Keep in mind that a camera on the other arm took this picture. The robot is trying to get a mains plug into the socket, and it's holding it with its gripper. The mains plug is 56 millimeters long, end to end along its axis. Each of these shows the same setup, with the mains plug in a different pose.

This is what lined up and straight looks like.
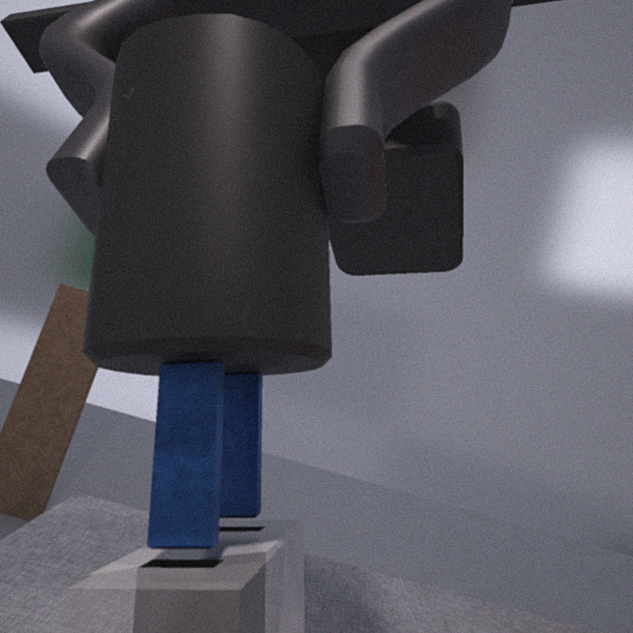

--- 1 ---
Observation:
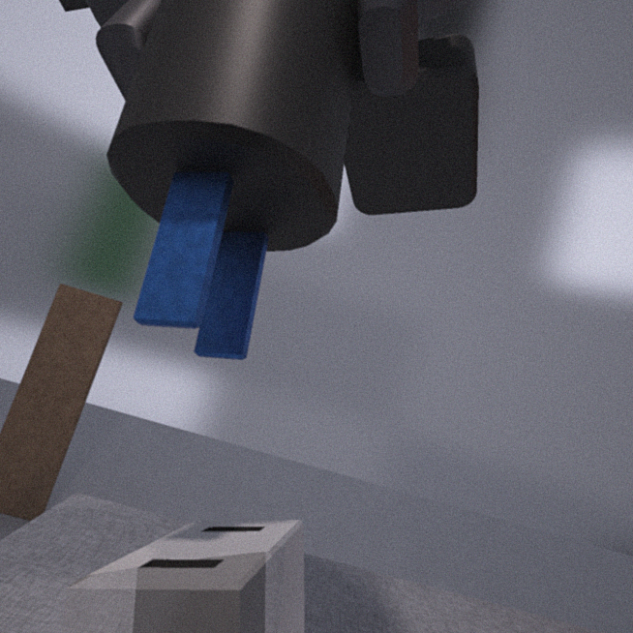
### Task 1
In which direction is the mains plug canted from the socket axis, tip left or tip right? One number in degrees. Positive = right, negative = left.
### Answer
-9

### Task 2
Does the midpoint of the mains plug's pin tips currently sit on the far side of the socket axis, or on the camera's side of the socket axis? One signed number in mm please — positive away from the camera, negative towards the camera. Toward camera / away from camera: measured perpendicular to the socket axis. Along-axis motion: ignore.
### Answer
-3

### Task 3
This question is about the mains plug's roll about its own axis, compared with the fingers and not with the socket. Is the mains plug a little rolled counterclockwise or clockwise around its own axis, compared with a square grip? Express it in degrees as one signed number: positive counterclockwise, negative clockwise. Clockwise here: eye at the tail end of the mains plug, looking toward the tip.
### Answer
0

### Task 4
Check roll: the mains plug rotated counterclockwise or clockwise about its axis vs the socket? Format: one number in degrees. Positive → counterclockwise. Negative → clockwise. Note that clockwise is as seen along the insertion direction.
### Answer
-1
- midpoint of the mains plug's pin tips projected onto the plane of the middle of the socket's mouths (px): (185, 556)
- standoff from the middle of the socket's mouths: 21 mm

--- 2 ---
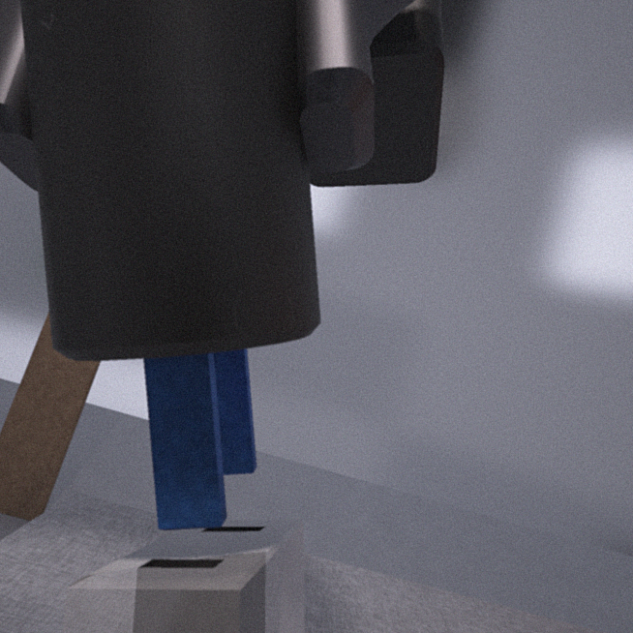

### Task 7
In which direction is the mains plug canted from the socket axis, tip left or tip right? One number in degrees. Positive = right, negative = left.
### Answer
7

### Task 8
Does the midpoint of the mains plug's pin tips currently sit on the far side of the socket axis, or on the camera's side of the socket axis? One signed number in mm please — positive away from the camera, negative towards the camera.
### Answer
2

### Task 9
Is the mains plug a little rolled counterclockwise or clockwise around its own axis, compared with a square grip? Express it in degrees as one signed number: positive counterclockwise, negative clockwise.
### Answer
0

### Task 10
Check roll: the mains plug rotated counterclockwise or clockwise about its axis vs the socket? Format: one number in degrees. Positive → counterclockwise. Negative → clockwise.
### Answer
5
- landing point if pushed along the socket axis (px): (213, 539)
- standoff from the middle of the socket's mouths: 4 mm

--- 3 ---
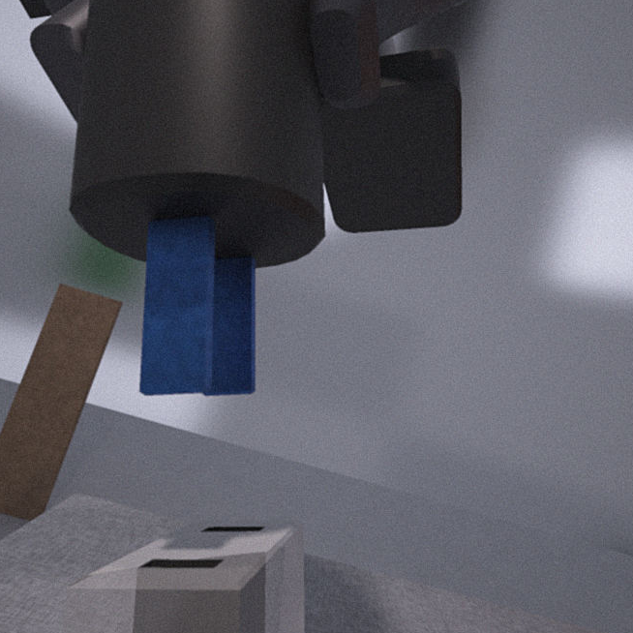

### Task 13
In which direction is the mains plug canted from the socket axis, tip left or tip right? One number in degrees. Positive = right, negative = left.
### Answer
1

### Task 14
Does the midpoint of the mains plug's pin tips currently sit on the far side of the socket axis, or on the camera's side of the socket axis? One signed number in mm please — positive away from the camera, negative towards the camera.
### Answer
-4

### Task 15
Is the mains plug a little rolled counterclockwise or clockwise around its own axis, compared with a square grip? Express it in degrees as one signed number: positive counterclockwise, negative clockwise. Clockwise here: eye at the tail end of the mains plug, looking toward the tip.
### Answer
0

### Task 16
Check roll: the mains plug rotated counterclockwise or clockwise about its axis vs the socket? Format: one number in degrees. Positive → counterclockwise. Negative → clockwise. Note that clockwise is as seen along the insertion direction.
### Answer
0
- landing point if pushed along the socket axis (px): (198, 554)
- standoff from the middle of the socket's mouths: 15 mm

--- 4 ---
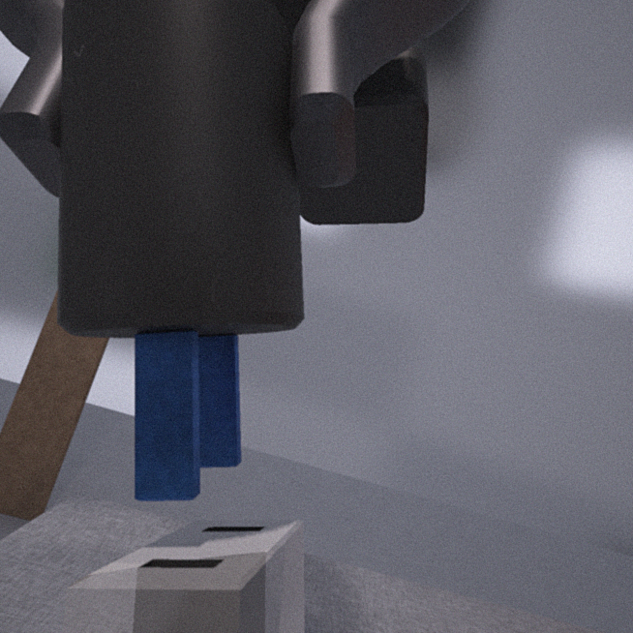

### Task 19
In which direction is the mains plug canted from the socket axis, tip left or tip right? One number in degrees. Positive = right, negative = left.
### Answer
3

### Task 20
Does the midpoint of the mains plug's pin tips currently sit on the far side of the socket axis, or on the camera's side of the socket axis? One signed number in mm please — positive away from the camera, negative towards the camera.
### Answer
4

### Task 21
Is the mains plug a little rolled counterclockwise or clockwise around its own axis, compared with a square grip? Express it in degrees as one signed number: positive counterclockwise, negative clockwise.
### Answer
-4

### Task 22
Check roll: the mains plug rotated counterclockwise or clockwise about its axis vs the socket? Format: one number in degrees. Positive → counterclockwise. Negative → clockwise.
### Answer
1
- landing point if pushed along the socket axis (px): (192, 536)
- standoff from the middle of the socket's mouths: 6 mm

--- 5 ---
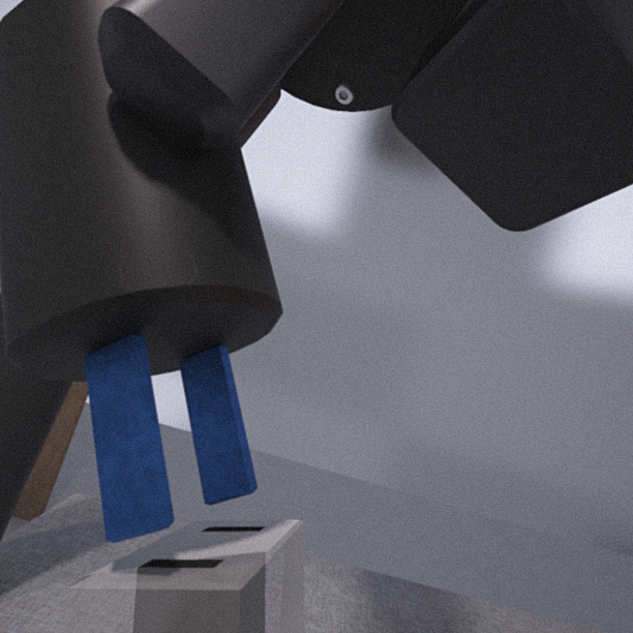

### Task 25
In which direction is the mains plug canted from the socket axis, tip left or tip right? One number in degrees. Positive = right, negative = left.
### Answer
13

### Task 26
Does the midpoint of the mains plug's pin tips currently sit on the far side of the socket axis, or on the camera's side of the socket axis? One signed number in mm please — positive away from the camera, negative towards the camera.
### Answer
-4

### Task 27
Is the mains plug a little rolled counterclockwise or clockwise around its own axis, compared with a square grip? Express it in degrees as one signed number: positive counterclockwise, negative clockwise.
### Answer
31

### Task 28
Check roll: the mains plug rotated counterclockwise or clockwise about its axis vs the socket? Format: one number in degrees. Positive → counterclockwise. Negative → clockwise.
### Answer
-15
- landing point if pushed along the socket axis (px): (190, 557)
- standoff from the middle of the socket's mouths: 4 mm

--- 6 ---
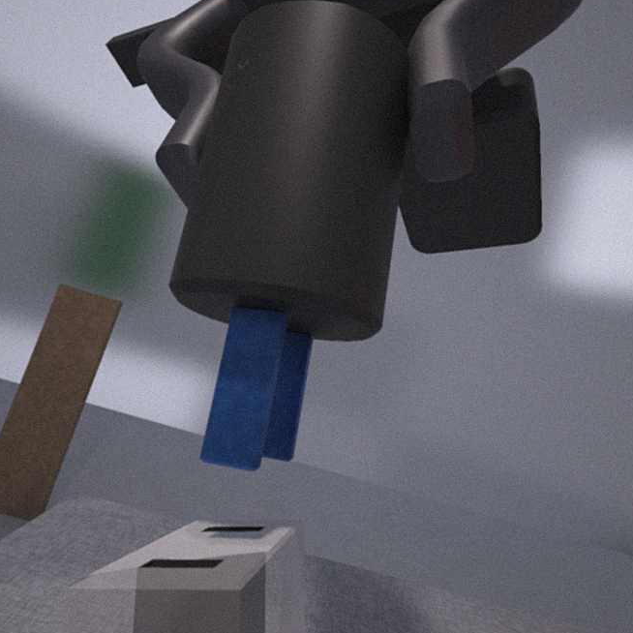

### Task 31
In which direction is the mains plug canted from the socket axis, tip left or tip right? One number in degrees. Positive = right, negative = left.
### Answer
-10

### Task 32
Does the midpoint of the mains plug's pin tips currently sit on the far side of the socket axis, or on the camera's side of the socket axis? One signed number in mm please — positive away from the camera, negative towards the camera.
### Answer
3

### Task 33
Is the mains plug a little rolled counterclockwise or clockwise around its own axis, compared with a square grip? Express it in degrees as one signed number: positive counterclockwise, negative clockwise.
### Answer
7

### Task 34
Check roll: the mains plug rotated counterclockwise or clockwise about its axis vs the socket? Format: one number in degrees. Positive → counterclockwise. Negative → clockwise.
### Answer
-2
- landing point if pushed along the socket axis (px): (250, 533)
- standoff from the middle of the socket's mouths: 8 mm

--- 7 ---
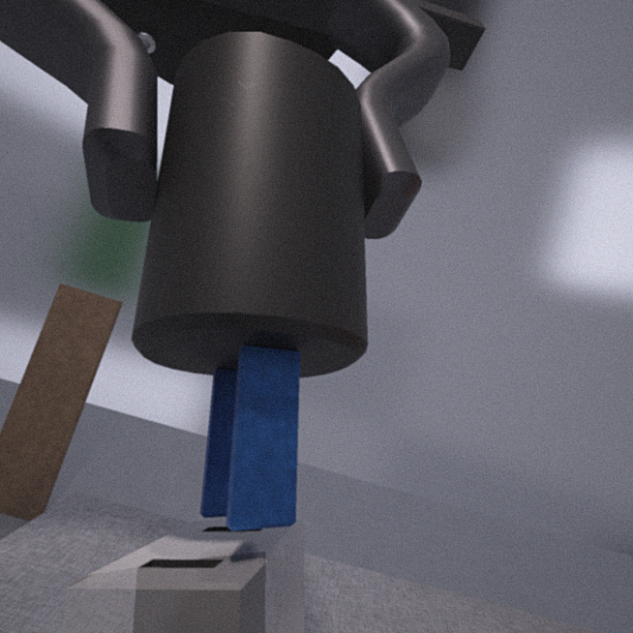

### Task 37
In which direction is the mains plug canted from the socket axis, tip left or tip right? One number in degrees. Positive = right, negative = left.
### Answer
-3

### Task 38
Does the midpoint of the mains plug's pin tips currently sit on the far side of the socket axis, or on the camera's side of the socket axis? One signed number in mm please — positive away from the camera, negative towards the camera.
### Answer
-2

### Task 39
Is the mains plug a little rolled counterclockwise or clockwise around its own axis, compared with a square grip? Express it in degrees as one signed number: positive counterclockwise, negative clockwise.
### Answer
6

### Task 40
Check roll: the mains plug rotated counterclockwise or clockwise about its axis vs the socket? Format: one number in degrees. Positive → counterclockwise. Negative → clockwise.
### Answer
35
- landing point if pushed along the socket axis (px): (242, 545)
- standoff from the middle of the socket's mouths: 2 mm
